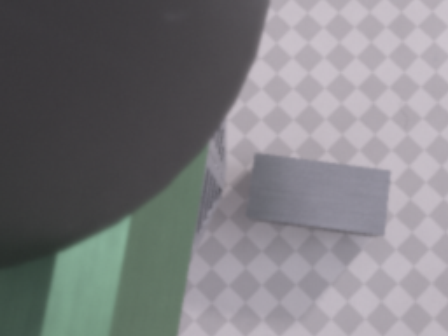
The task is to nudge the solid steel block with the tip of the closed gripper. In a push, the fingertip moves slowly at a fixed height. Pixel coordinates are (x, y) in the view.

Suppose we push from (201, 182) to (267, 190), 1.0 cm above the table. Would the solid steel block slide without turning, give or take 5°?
Yes.
